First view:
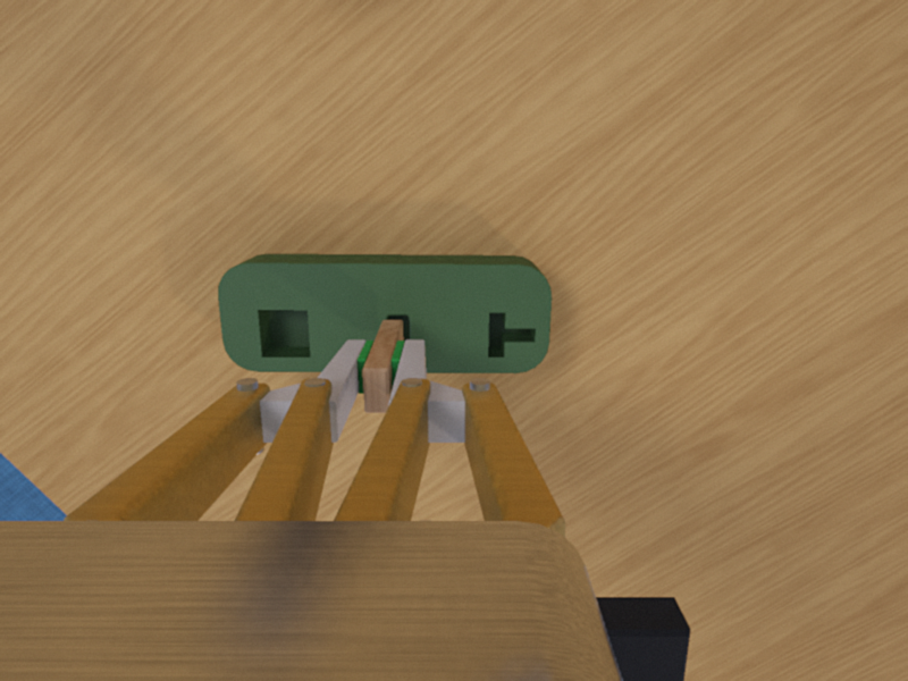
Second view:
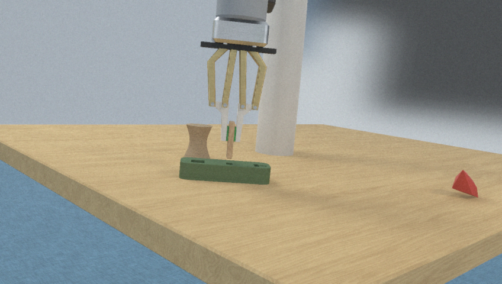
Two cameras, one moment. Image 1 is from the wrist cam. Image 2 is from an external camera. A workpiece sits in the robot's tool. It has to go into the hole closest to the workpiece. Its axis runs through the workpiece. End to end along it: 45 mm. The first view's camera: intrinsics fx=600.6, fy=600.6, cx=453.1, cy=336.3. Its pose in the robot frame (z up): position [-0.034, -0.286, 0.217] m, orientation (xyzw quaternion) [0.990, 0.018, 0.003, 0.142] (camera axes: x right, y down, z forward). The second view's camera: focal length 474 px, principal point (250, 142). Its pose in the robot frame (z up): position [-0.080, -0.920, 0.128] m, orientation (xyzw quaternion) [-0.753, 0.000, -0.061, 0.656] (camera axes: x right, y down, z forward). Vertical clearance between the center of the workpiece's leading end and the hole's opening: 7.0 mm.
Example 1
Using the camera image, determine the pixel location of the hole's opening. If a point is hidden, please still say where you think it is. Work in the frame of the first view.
(398, 334)
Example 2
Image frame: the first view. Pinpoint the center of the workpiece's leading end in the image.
(393, 337)
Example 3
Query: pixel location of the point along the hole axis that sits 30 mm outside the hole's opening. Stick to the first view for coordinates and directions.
(389, 363)
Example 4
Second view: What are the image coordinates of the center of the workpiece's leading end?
(229, 157)
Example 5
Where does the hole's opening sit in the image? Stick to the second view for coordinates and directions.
(229, 163)
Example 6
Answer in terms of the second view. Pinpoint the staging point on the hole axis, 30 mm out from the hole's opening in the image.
(231, 139)
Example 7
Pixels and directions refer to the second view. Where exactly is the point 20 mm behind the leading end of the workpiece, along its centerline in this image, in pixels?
(230, 141)
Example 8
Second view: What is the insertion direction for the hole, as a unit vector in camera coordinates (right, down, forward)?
[-0.09, 0.99, 0.13]
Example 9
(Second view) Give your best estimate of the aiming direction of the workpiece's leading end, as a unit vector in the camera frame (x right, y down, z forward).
[-0.09, 0.98, 0.16]
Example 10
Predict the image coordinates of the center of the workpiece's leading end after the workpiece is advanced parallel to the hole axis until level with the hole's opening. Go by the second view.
(228, 163)
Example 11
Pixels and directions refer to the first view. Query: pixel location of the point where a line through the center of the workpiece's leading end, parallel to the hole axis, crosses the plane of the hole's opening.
(395, 332)
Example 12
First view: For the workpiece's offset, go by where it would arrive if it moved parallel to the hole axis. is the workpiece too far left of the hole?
yes
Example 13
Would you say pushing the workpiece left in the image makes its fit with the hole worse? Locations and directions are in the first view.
Yes
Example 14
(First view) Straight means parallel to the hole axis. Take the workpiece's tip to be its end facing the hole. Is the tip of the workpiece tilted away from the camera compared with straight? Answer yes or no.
no
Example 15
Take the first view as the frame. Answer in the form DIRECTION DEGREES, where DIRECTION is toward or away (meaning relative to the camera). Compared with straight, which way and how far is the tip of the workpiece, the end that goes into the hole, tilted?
toward 2
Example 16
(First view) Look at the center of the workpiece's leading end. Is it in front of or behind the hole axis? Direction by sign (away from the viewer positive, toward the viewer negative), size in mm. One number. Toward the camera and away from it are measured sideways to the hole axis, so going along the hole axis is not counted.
-0.6
